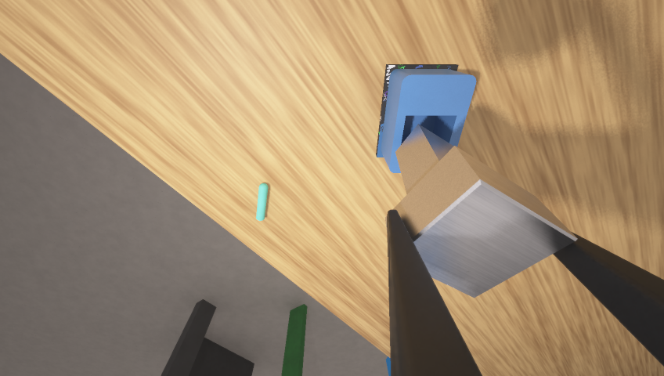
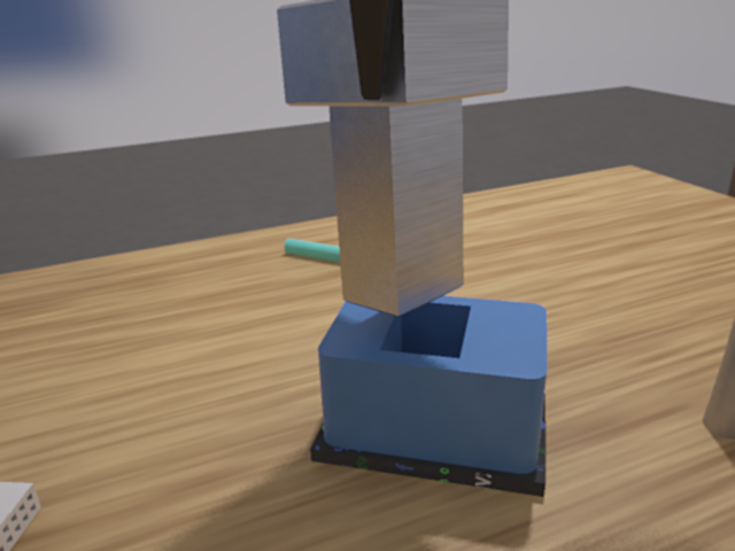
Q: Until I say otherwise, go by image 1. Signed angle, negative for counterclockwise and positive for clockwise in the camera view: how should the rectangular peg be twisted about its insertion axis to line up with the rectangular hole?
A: -29°
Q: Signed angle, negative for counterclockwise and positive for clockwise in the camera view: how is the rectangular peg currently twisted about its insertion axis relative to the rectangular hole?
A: 29°
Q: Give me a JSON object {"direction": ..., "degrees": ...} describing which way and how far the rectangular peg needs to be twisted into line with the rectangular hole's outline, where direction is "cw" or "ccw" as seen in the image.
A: {"direction": "ccw", "degrees": 29}
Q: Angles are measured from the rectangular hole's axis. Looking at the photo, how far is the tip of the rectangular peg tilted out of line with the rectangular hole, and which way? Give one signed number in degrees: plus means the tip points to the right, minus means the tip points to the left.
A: 6°
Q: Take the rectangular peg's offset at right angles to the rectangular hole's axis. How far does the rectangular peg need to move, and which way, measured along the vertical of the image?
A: 8.8 mm toward the top
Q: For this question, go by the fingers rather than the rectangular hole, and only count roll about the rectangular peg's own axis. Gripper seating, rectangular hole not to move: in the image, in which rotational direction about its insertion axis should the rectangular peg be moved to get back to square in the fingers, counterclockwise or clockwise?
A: Counterclockwise
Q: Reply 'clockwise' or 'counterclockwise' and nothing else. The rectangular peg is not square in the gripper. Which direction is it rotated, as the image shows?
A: clockwise
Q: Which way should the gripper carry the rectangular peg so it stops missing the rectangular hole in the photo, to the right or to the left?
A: It should carry it to the right.
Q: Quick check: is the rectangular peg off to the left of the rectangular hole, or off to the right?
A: It's off to the left.
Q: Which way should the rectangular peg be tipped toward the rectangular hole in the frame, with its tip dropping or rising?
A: dropping
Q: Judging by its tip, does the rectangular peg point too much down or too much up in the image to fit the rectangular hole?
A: up
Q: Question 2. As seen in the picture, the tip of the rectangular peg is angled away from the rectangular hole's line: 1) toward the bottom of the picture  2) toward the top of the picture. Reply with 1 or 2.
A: 2
